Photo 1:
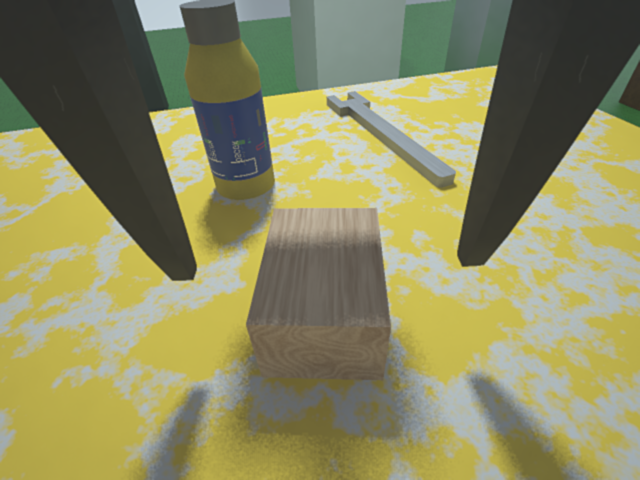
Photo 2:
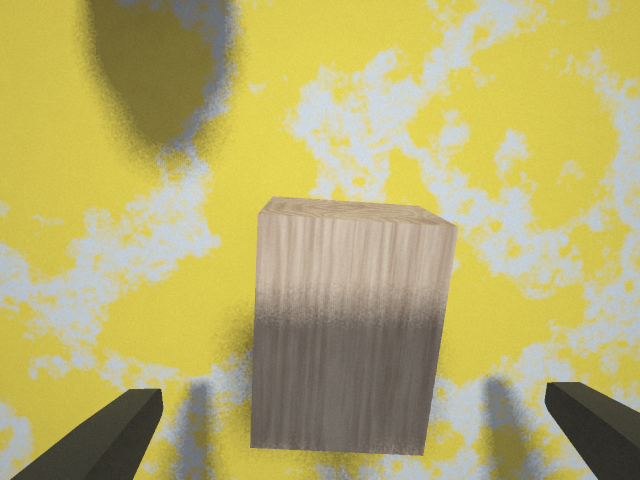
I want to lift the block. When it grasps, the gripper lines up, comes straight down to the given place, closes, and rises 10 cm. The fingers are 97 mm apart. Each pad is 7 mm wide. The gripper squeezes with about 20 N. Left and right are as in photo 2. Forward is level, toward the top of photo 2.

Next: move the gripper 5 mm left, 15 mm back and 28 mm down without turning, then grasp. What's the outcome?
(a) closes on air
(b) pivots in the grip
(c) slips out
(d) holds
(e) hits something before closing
d

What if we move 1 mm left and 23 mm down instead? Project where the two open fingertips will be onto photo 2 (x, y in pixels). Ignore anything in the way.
[189, 351] and [499, 346]

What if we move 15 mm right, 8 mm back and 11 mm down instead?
[232, 399] and [571, 393]

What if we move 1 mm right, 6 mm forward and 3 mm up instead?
[159, 382] and [558, 376]

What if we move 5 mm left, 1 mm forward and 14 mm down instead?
[163, 364] and [501, 359]
